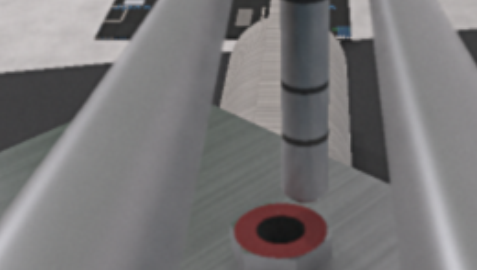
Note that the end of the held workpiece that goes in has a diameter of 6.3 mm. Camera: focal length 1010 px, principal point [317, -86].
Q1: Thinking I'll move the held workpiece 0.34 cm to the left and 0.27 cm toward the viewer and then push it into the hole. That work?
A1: Yes. It's already straight, so go ahead.
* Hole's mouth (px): [280, 229]
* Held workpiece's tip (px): [305, 193]
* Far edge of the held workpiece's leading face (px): [305, 185]
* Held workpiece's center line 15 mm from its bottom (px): [304, 94]
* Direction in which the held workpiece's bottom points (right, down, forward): [0.00, 0.96, 0.29]
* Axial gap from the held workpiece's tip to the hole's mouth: 0.38 cm
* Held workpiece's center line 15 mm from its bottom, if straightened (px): [304, 94]
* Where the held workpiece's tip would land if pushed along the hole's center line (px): [305, 217]
